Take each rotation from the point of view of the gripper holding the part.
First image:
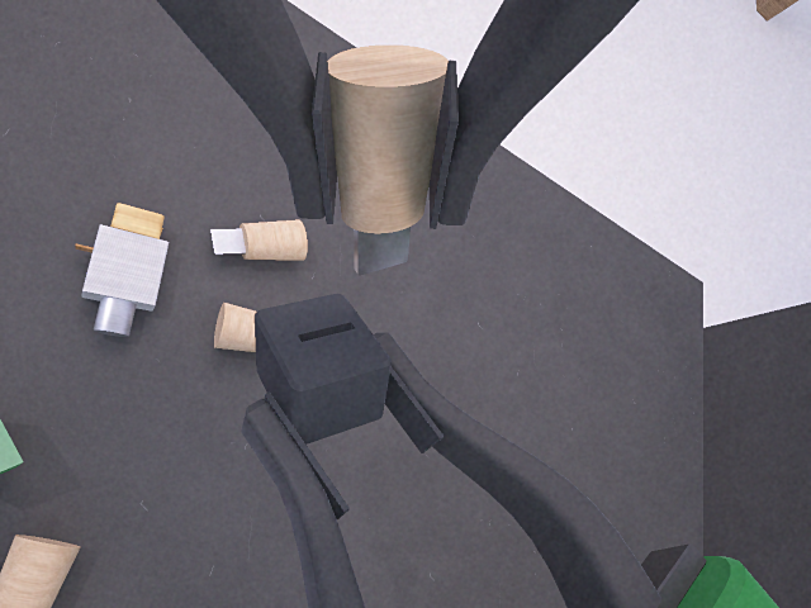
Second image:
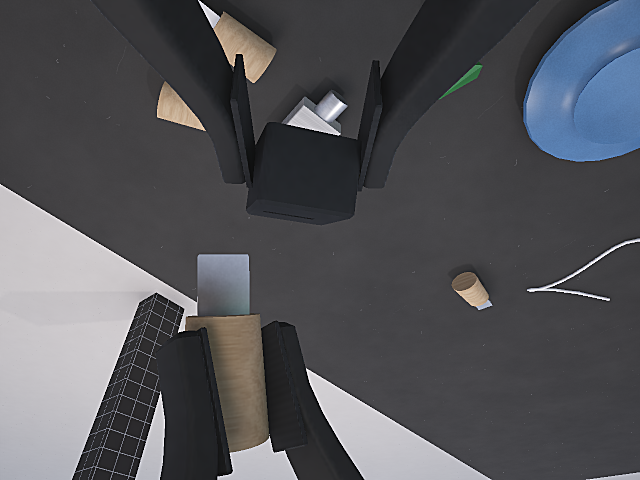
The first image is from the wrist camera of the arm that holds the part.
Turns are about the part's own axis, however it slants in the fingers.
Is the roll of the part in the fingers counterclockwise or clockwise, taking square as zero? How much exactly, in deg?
counterclockwise, 27°

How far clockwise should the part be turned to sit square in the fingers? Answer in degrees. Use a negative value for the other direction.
27
